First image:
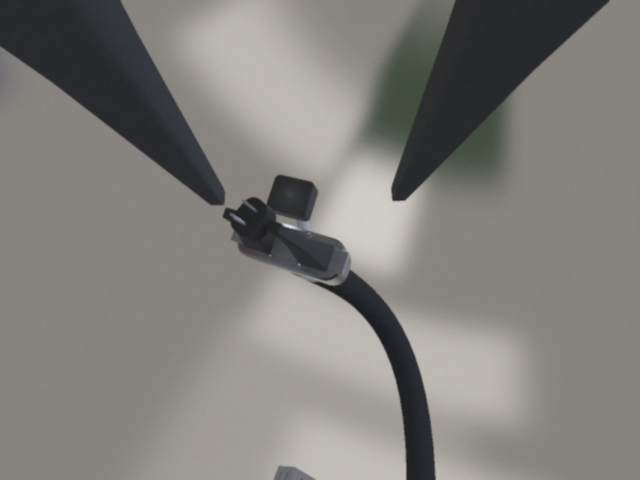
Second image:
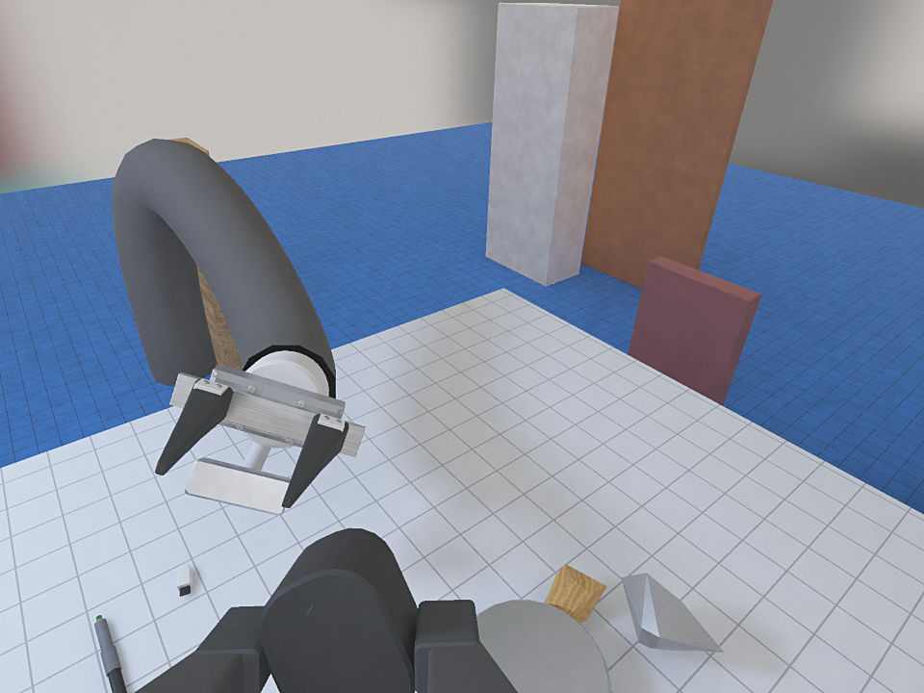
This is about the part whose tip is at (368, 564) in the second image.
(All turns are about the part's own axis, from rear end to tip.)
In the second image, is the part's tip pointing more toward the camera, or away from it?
away
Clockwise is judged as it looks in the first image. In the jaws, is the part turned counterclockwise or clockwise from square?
clockwise
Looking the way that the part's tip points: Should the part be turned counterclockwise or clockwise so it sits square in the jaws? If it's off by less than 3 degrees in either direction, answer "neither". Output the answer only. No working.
clockwise
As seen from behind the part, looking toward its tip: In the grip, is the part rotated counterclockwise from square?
yes
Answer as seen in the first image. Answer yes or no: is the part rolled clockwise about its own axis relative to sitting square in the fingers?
yes
